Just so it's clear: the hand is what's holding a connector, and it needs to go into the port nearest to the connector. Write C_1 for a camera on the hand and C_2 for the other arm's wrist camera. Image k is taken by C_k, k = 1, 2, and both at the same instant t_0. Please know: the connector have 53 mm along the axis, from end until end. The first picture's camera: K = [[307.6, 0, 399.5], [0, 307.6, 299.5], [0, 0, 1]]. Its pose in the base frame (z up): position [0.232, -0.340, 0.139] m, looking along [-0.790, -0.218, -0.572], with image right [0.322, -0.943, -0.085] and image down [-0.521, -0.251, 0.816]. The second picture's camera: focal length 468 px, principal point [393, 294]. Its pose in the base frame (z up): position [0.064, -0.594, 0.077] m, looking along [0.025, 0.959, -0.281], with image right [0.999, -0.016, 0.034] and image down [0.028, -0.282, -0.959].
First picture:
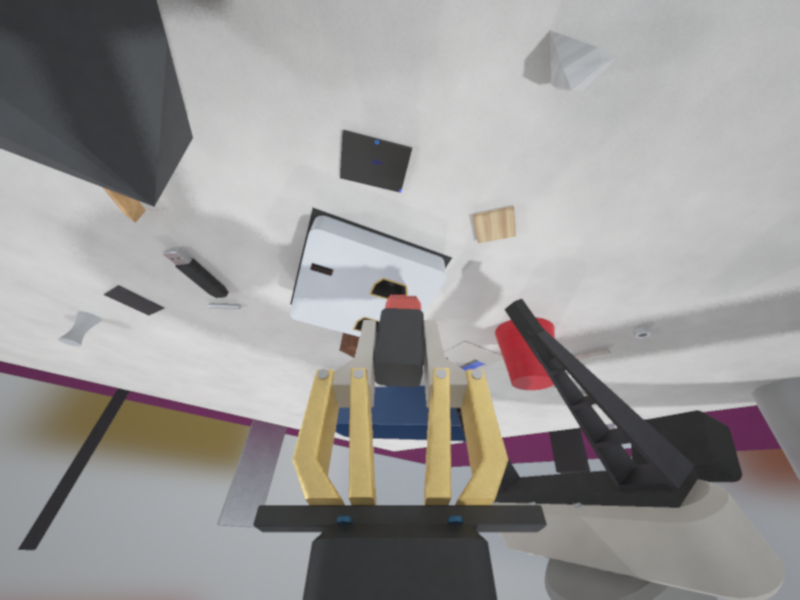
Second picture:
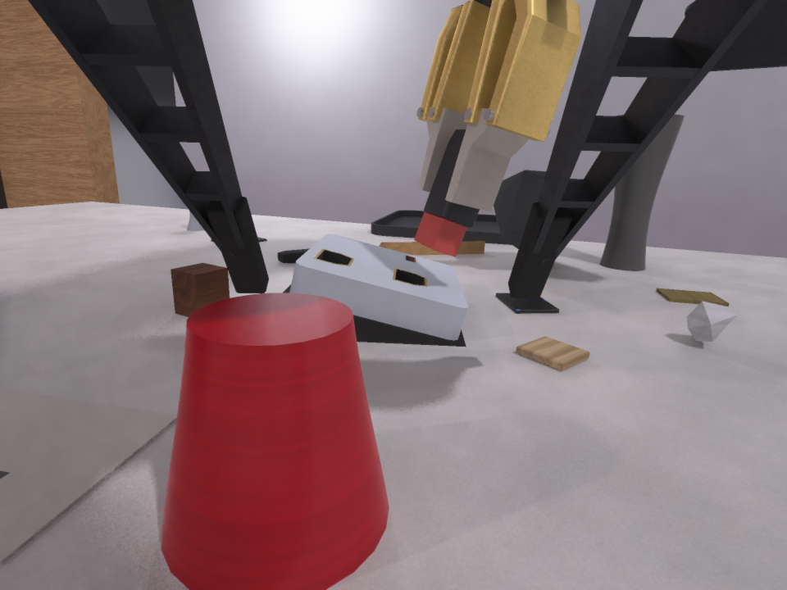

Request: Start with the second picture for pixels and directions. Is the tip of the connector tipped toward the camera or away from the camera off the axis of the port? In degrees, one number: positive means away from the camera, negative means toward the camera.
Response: -6
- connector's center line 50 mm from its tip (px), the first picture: [398, 370]
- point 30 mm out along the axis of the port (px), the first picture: [389, 325]
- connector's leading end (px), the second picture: [435, 249]
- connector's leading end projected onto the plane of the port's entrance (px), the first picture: [403, 285]
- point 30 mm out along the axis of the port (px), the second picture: [427, 217]
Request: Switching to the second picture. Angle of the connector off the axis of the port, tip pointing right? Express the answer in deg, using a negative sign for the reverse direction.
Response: -4
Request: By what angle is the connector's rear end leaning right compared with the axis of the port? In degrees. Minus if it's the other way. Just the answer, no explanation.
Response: 4
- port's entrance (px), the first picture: [390, 290]
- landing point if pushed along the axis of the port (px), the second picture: [425, 284]
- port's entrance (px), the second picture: [410, 277]
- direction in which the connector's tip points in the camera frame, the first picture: [0.06, -0.59, 0.81]
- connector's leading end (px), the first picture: [403, 304]
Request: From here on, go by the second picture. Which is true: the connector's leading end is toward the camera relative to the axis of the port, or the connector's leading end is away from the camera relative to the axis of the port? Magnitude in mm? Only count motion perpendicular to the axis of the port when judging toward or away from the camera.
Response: toward, 5 mm
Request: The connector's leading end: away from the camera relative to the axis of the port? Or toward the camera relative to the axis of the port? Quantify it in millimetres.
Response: toward, 5 mm
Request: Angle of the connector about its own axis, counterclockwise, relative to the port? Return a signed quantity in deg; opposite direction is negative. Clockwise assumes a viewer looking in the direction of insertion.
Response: 22
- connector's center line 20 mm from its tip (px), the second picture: [451, 207]
